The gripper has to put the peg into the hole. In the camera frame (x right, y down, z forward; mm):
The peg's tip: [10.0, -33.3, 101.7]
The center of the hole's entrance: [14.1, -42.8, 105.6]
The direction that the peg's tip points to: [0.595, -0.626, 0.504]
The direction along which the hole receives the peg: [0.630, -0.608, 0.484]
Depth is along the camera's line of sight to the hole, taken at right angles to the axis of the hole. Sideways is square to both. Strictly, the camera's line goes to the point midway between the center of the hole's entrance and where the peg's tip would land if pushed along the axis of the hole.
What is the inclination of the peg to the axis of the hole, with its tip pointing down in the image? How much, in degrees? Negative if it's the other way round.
-1.7

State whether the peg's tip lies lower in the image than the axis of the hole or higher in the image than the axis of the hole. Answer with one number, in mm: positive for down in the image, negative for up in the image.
4

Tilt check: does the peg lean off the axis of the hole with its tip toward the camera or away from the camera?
Away
